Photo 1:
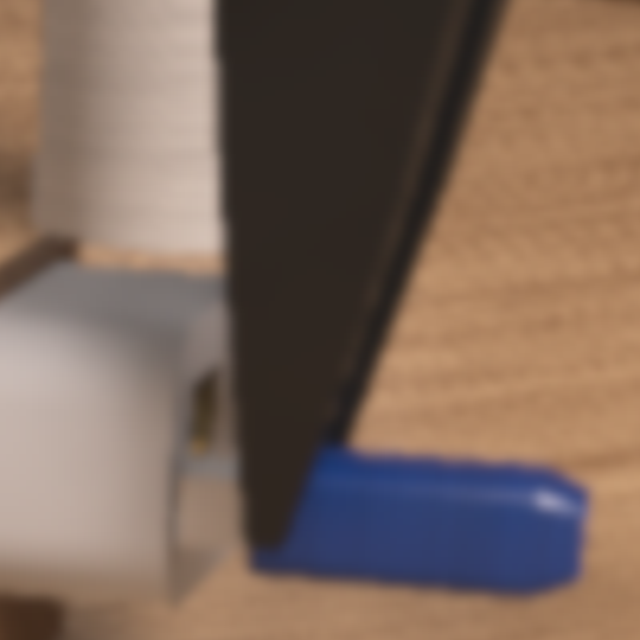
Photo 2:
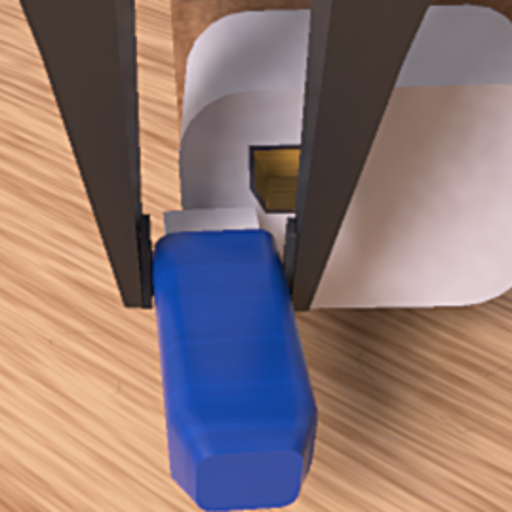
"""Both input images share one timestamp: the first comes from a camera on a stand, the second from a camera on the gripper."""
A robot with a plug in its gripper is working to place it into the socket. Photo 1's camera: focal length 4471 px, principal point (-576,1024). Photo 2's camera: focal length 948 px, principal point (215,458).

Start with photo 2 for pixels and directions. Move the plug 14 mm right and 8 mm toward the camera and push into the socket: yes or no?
No. Tilt the plug's rear end 7 degrees left and 2 degrees toward the camera, pivoting on its leading end. Twist it 3 degrees counterclockwise, as seen from its rear end. Then make that move, and slide it straight in.
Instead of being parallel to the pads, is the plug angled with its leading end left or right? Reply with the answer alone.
left
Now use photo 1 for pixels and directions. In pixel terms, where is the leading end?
(183,502)
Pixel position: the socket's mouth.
(203,415)
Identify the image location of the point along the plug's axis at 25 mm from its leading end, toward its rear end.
(381,518)
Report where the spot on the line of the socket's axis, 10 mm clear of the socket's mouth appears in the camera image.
(280,420)
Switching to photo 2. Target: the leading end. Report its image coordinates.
(208,234)
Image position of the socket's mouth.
(302,179)
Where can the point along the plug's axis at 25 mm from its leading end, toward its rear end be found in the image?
(225,342)
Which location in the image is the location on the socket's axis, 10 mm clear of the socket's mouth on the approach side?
(305,217)
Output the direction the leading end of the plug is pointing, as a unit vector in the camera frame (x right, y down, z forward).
[-0.10, -0.74, 0.66]
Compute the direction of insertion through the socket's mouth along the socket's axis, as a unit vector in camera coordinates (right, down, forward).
[0.02, -0.73, 0.69]
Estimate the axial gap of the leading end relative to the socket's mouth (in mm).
1
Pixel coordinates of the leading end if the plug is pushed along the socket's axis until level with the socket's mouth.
(208,230)
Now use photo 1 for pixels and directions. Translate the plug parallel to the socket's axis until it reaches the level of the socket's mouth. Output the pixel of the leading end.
(175,501)
